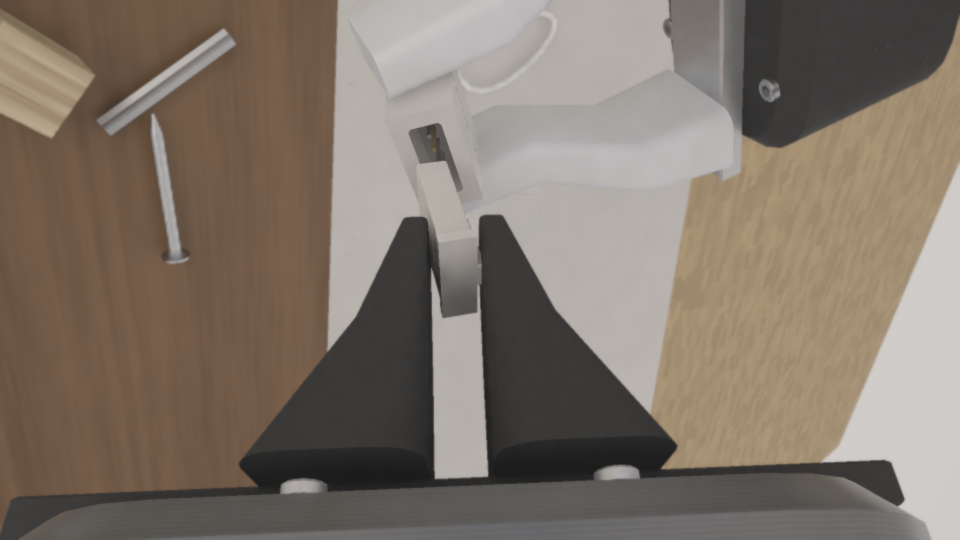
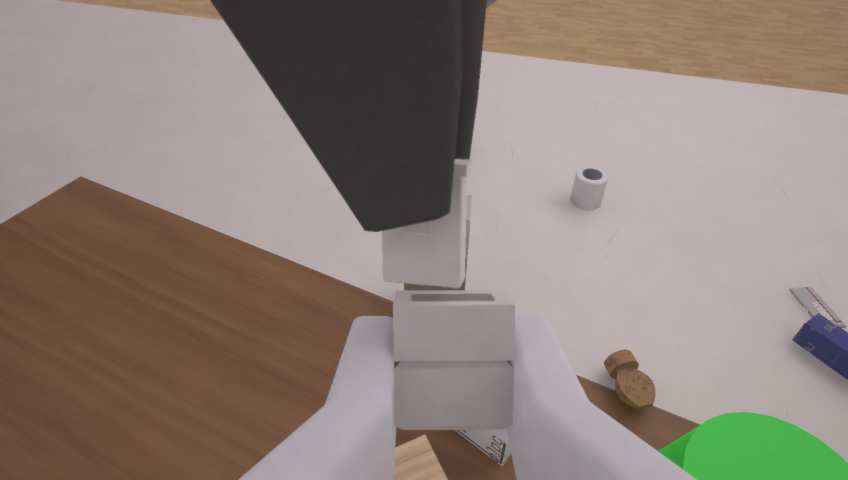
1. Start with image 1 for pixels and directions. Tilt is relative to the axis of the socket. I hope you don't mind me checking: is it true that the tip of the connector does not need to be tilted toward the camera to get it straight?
No
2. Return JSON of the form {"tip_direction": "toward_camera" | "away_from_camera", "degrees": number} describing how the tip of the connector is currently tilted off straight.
{"tip_direction": "away_from_camera", "degrees": 3}
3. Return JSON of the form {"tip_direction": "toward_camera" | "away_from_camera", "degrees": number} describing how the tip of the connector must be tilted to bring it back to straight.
{"tip_direction": "toward_camera", "degrees": 3}
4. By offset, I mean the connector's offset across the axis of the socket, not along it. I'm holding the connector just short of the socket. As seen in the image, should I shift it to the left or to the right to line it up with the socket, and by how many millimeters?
To the right, 0.8 mm
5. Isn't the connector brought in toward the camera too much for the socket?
No
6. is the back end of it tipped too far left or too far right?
right
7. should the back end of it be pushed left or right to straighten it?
left
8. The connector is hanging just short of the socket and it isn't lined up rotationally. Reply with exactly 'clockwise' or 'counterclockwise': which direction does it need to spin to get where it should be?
counterclockwise
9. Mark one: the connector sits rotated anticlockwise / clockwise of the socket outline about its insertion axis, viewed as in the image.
clockwise
